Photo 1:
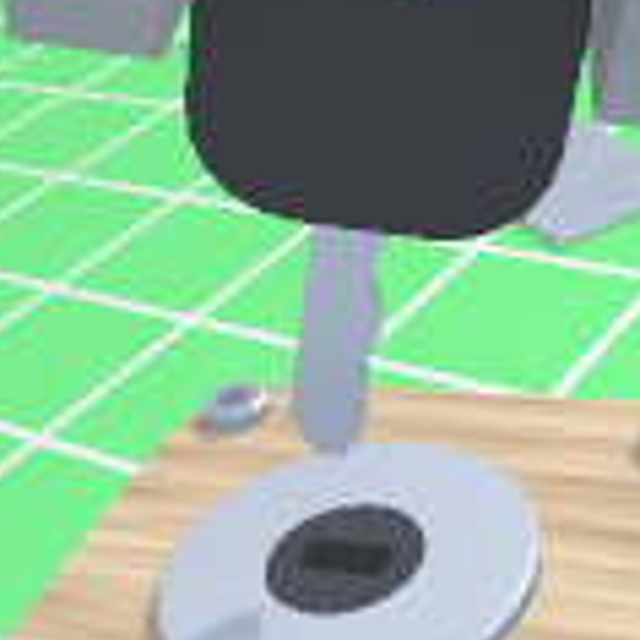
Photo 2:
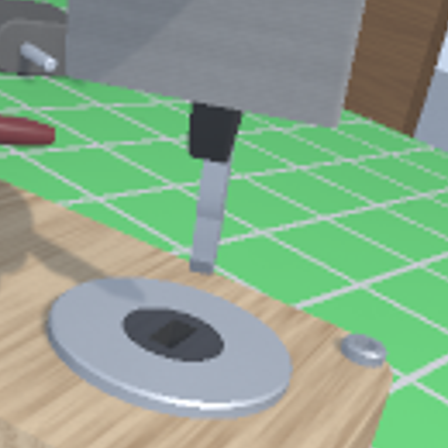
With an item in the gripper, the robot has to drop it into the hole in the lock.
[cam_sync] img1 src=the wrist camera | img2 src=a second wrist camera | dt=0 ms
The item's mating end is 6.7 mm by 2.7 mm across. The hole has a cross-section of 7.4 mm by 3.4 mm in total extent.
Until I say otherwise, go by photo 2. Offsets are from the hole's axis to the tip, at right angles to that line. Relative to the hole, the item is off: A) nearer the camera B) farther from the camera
A
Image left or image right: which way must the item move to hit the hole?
Image left
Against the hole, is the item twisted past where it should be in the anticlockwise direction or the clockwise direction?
anticlockwise
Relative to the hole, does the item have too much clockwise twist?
No.
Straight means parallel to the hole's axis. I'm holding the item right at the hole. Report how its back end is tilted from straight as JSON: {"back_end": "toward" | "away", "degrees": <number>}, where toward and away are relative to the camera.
{"back_end": "toward", "degrees": 19}
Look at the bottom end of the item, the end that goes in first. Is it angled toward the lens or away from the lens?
away
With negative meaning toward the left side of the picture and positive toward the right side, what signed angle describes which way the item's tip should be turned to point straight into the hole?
-6°
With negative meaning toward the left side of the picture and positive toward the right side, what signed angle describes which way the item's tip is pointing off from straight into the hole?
+6°
